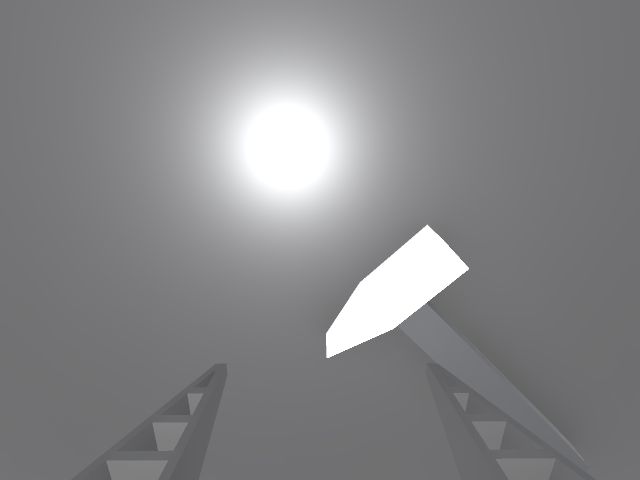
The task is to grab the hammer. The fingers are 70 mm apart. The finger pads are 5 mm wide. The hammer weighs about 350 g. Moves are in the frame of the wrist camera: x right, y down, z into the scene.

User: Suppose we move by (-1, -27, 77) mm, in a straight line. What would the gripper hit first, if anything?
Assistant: The hammer
